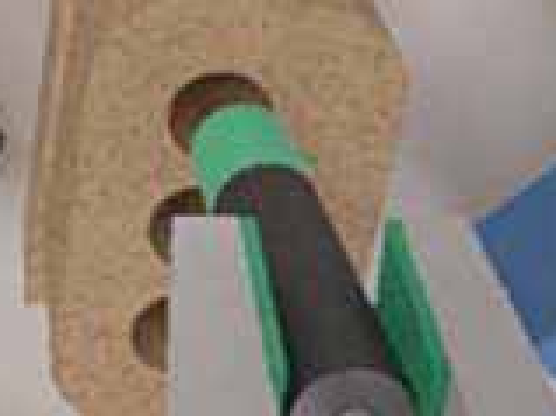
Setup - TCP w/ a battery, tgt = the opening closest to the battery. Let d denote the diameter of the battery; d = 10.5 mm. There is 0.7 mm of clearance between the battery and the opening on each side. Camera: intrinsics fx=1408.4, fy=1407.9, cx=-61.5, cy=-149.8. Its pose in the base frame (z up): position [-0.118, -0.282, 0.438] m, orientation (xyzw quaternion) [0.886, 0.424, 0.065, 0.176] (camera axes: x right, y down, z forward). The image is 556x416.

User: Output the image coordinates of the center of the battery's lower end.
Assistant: (240, 149)
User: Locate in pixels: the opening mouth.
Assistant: (220, 117)
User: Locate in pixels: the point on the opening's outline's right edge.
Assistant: (272, 104)
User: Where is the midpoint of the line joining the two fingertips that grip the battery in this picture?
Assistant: (309, 318)
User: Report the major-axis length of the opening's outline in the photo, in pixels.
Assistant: 108
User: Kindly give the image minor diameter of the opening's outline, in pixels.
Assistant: 91
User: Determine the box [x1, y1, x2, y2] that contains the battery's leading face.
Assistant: [193, 105, 288, 192]
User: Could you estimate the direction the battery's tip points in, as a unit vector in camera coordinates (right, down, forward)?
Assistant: [0.01, -0.27, 0.96]
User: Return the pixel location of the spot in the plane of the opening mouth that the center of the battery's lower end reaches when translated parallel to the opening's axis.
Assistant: (229, 109)
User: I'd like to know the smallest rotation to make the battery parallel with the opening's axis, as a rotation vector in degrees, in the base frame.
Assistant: [5, 4, 0]
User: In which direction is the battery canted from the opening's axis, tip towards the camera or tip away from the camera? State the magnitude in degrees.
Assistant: 5 deg away
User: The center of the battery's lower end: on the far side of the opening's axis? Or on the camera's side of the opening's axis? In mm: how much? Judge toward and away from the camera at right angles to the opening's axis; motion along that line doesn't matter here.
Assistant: 0.8 mm to the camera's side
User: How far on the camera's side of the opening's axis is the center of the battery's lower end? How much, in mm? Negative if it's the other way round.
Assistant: 0.8
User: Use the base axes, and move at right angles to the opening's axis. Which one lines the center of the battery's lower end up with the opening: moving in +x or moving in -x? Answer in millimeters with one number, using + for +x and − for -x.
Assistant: 0.3
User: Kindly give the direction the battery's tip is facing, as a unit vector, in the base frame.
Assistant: [0.07, -0.08, -0.99]
